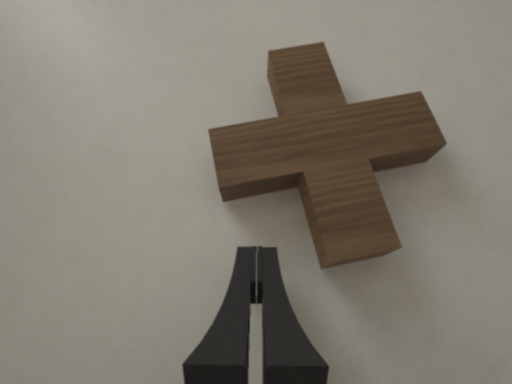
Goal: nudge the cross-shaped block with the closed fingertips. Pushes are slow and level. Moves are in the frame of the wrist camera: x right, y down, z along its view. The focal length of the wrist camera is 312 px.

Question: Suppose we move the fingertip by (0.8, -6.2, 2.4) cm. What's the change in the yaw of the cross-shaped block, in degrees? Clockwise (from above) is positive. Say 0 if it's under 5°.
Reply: 35

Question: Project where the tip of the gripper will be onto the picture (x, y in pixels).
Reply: (272, 114)

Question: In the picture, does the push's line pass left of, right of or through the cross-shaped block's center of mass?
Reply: Left of it
